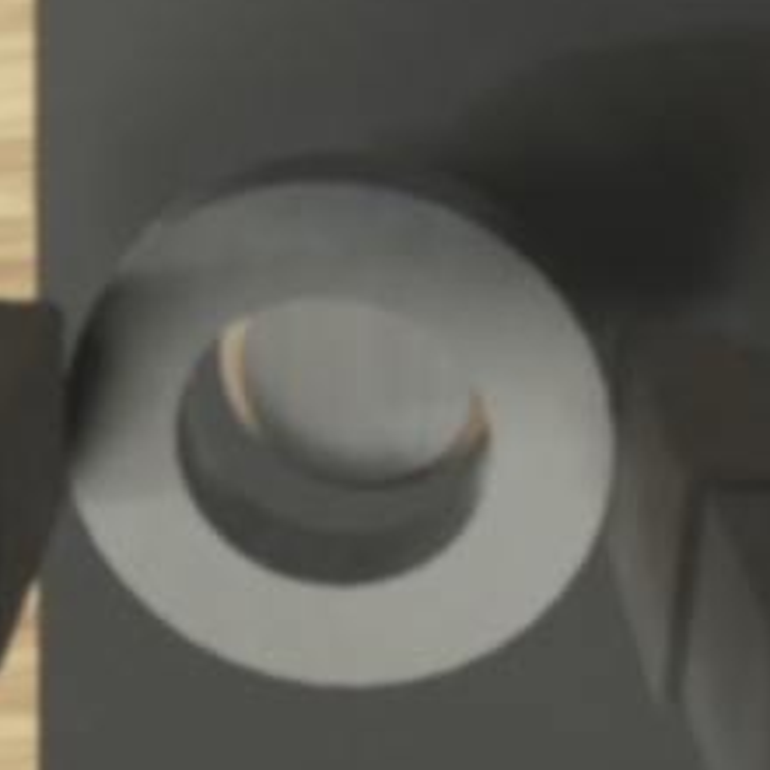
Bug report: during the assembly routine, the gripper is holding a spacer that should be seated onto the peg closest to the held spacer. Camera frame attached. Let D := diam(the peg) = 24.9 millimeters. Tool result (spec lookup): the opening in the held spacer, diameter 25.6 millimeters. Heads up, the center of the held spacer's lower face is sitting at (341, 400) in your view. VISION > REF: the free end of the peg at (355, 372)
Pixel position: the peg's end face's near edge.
(391, 266)
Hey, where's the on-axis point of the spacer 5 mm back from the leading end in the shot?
(335, 426)
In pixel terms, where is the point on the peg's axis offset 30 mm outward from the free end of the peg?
(297, 545)
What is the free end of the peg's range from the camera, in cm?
13.6 cm
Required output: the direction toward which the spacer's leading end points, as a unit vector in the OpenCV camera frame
[0.13, -0.30, 0.94]
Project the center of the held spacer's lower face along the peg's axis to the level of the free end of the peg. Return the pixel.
(347, 385)
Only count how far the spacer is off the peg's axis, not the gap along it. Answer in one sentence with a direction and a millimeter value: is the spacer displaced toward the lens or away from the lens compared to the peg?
It is displaced 1.4 mm away from the lens.
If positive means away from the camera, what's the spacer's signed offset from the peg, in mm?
+1.4 mm
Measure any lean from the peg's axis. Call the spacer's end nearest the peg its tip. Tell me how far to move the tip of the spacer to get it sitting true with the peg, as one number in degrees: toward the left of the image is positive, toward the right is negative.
-2°
